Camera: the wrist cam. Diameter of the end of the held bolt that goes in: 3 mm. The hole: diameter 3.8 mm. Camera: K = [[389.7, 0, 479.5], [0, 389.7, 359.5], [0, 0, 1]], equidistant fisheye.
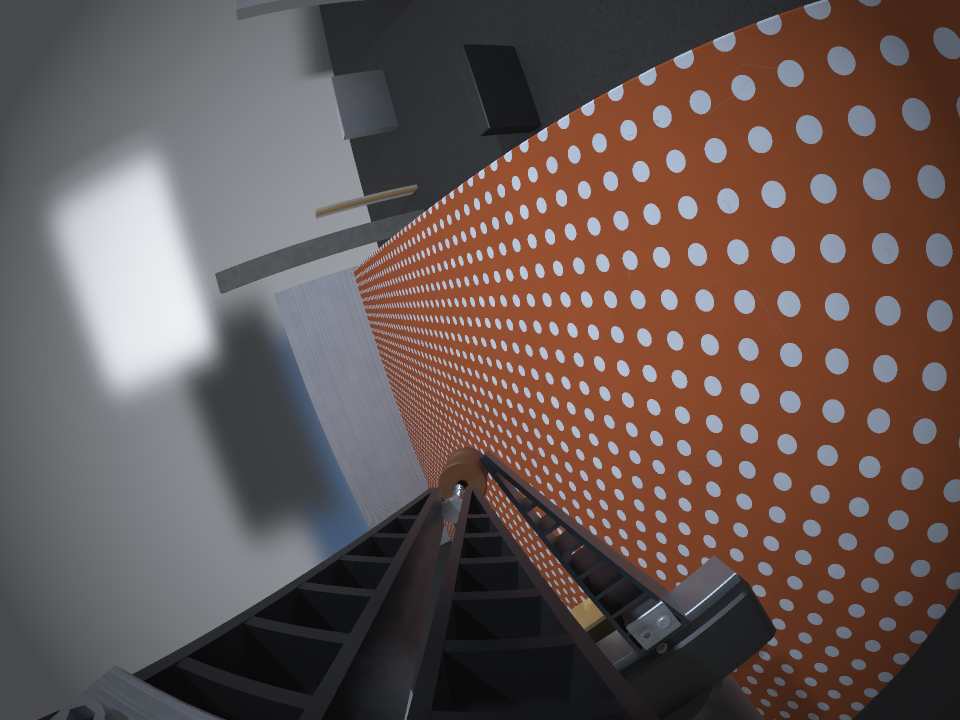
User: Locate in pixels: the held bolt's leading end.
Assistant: [459, 488]

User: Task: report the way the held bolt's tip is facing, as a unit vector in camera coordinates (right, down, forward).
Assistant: [0.02, -0.02, 1.00]

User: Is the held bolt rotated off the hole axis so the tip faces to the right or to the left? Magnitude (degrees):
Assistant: left, 1 degree

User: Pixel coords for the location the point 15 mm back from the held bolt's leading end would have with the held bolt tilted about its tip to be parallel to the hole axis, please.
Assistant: [454, 505]

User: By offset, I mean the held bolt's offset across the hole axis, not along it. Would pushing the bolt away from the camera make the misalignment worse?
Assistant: No

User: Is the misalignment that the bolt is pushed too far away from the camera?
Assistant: No

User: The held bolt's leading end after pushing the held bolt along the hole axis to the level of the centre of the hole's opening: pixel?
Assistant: [461, 480]

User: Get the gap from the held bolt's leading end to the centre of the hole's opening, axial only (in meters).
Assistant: 0.008 m

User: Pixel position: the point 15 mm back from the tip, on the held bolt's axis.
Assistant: [455, 505]

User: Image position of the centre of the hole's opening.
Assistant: [462, 485]
